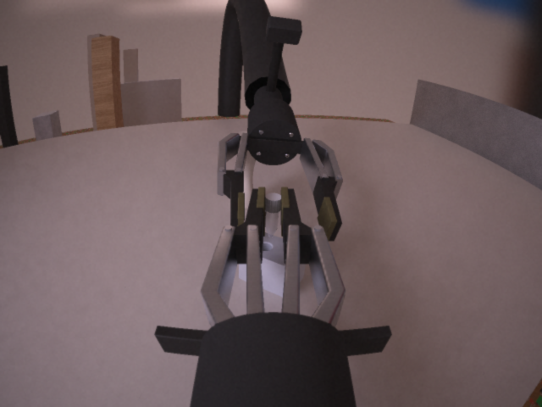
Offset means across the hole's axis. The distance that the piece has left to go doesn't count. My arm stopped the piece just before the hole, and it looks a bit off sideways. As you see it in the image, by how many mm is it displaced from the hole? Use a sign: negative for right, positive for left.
-3.7 mm
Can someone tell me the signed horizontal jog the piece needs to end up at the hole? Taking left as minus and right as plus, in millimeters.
-3.7 mm
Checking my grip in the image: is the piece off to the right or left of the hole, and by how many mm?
Right, 3.7 mm
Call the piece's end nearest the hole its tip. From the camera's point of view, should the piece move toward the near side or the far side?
Toward the near side.
